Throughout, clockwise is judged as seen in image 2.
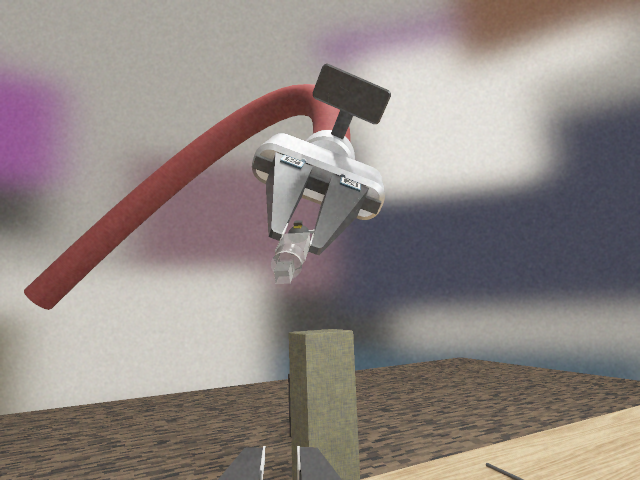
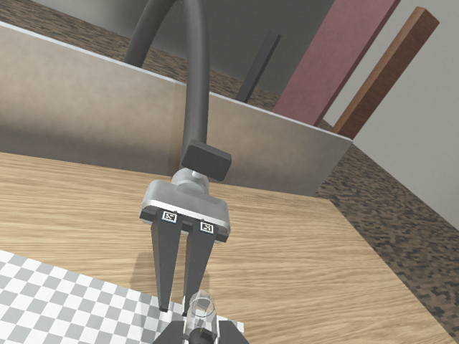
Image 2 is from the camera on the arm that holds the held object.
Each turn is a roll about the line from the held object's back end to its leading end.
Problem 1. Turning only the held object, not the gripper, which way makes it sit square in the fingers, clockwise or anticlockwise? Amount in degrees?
25° anticlockwise
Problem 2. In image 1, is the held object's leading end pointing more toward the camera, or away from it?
Toward
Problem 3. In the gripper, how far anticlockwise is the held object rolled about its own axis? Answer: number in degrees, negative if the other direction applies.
-25
